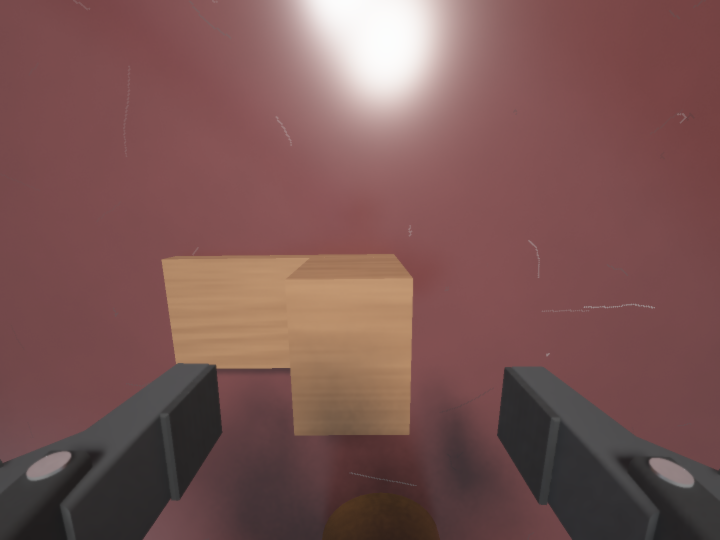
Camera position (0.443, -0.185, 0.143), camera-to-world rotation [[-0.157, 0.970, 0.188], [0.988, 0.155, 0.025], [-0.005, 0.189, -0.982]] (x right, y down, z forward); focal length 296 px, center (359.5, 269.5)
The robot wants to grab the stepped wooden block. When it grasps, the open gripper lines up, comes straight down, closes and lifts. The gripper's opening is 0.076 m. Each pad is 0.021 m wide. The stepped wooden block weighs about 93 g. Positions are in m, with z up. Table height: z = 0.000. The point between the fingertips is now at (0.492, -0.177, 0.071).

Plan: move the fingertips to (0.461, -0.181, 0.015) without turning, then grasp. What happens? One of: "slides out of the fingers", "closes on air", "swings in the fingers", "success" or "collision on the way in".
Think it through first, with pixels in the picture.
Open fingertips: (275, 254) and (449, 256)
Their height above the table: 0.015 m
Way in: clear.
The fingers overlap it by 0.040 m from their tips.
Width at the pads: 0.038 m
Once gripped, the pads press on it head-on.
Weight: about 93 g
Center of mass: (323, 324), 0.029 m horizontally from the middle of where it's gripped
The pads can hold that.
Answer: success

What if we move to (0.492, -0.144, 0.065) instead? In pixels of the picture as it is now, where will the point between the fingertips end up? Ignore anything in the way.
(469, 402)

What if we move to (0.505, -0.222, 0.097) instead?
(113, 512)

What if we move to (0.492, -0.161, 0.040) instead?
(402, 355)

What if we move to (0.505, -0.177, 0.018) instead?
(356, 351)

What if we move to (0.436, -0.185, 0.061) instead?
(362, 187)

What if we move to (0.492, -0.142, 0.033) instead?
(446, 353)

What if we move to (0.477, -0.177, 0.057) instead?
(367, 328)
